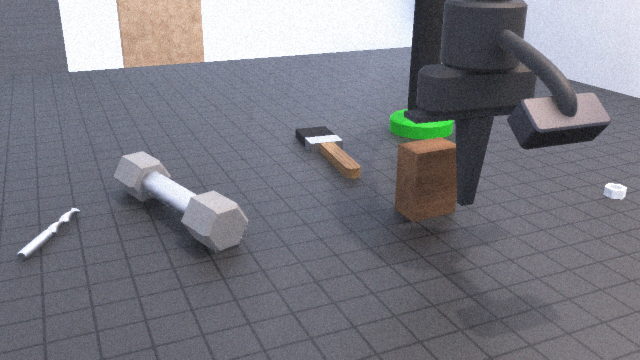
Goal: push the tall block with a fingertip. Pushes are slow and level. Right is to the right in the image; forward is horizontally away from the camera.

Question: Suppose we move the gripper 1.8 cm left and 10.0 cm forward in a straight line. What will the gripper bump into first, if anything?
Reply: The tall block
